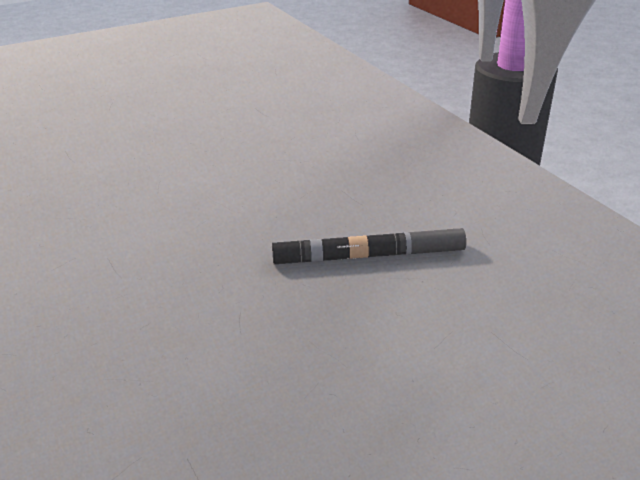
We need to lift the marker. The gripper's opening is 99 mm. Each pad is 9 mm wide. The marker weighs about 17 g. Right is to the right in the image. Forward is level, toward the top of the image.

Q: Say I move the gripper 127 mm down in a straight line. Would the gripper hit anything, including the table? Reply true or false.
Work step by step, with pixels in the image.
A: Path of the gripper's tip: (504, 88) to (481, 244)
Height above the table: 117 mm to -11 mm
After 117 mm, a finger hits the table at (504, 273).
Answer: true
